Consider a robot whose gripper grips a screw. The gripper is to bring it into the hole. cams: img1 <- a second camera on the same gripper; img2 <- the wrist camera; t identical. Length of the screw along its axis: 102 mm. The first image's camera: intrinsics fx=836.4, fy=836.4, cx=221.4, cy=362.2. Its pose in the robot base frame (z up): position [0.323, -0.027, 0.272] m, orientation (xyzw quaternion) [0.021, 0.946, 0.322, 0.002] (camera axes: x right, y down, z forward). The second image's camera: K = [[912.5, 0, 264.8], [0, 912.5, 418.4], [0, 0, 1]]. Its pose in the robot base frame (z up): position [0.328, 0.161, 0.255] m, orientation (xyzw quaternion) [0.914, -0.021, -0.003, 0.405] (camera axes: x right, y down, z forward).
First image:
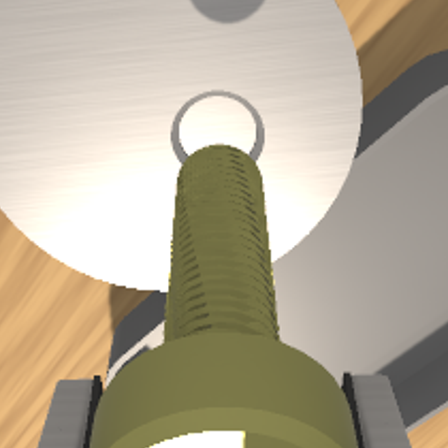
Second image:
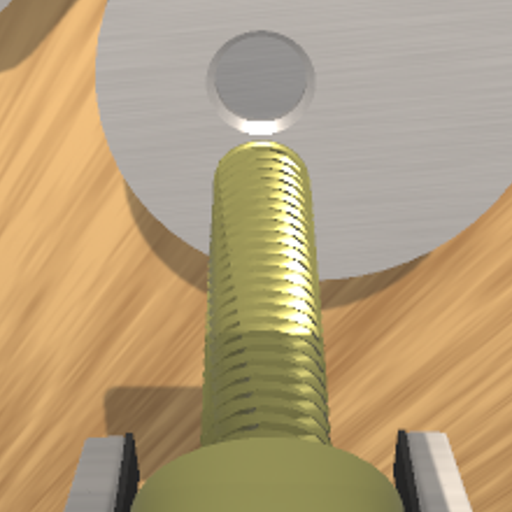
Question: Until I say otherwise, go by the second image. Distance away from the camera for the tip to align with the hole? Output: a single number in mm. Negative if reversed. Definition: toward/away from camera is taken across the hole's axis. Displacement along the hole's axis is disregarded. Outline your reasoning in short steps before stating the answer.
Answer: The second image: tip at [261, 181], hole at [260, 84]
The first image: tip at [219, 183], hole at [217, 137]
Let g be the gap along the axis, d the offset away from the second image's camera, and s the offset to the right in the second image
s ≈ -0.2 mm
In the second image it looks 18.3 mm out along the axis: 0.46 g + 0.89 d = 18.3
In the first image it looks 10.1 mm out along the axis: 0.38 g - 0.92 d = 10.1
Solving: g = 33.9 mm, d = 3.0 mm
Final answer: -3.0
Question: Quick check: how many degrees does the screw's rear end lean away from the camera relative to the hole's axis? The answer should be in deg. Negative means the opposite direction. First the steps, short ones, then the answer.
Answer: Tip at [261, 181]
50 mm back along its center line: [264, 353]
If it were straight, that would be at [264, 353]
The difference has a component of 0.0 px away from the camera
At about 4.4 px/mm, that's 0.0 / 4.4 = 0.0 mm
Its rear end leans asin(0.0 / 50) = 0° that way
Final answer: 0
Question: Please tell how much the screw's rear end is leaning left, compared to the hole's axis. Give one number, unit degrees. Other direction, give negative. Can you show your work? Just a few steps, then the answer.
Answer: Tip at [261, 181]
50 mm back along its center line: [264, 353]
If it were straight, that would be at [264, 353]
The difference has a component of 0.0 px right
At about 6.08 px/mm, that's 0.0 / 6.08 = 0.0 mm
Its rear end leans asin(0.0 / 50) = 0° that way
Final answer: 0
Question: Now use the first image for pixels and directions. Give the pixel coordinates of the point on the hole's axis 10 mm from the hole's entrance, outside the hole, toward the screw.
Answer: [218, 153]
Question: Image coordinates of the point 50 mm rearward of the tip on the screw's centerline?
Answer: [221, 305]
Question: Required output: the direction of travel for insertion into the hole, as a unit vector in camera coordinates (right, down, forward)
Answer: [-0.01, -0.61, 0.79]
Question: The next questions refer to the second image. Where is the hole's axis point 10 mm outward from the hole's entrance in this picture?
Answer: [261, 107]
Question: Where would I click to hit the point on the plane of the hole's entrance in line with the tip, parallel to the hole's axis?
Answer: [260, 97]
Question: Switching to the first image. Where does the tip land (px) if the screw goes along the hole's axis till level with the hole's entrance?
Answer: [218, 126]
